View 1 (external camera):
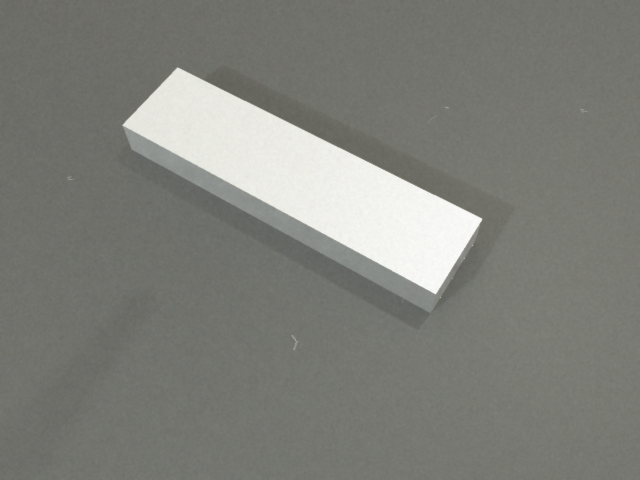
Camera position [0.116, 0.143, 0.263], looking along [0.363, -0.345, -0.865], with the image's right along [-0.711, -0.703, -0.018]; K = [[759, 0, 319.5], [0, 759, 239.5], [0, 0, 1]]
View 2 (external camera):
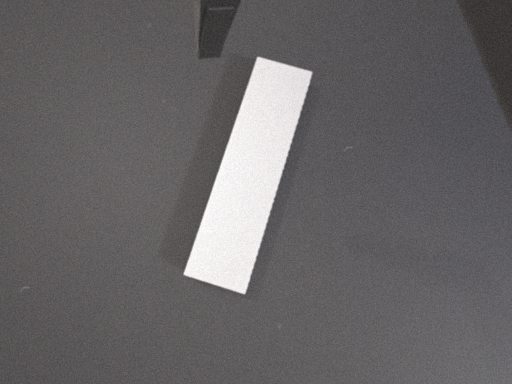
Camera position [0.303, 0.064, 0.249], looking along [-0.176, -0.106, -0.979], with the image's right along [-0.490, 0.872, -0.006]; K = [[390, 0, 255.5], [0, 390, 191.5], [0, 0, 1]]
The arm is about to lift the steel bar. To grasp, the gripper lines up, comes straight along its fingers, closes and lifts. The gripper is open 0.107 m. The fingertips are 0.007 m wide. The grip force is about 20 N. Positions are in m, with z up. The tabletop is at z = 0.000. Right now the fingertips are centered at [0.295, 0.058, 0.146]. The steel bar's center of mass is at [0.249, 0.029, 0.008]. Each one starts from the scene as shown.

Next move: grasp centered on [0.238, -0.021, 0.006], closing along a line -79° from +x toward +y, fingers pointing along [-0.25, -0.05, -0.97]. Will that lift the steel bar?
No

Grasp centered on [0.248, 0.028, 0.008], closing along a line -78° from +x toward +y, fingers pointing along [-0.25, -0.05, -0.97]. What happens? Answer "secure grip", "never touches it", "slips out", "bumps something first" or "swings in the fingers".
secure grip

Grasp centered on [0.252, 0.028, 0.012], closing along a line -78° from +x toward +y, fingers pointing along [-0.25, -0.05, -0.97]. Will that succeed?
Yes.

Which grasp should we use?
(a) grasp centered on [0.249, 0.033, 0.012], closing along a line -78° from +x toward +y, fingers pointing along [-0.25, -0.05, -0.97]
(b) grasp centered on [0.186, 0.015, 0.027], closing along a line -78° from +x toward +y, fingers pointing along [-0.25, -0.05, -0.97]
(a)

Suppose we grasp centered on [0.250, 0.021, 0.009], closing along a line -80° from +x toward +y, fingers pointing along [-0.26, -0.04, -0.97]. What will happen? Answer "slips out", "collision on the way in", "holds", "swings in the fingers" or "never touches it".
holds

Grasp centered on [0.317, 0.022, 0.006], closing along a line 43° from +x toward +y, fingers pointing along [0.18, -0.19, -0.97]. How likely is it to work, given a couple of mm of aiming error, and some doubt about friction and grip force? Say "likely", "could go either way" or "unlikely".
unlikely

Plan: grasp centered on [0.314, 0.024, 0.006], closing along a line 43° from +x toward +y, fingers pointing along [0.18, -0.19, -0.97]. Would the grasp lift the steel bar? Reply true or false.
false

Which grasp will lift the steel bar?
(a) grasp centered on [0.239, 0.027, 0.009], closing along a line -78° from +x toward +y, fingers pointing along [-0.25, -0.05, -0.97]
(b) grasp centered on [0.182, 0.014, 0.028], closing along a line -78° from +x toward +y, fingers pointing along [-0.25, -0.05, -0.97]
(a)

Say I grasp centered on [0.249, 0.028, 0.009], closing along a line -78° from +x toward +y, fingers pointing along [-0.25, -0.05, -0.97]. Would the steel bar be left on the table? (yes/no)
no
